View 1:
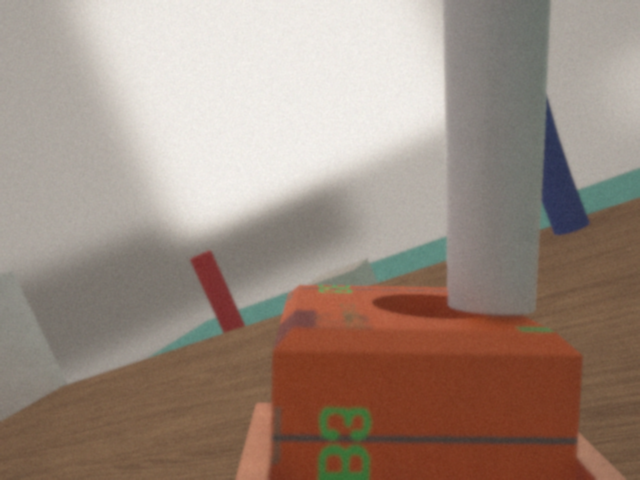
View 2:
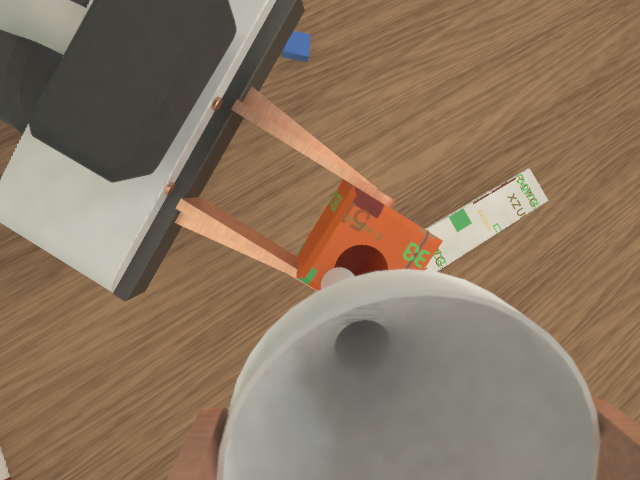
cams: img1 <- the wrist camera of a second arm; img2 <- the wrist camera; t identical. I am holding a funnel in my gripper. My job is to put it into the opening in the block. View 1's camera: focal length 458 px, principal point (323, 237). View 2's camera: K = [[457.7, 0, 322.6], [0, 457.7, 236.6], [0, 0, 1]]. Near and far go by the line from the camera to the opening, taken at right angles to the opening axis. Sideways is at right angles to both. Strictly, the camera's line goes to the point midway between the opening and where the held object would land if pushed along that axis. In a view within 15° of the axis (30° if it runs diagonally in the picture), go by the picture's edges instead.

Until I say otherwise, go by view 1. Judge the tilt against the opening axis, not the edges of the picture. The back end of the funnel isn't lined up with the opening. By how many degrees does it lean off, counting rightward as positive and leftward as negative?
-2°

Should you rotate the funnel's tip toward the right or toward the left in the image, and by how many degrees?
Toward the left, 2°

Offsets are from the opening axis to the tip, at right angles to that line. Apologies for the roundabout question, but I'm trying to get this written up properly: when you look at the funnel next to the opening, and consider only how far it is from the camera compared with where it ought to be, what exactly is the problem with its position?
It's too close to the camera

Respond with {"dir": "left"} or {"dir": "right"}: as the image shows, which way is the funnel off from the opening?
{"dir": "right"}
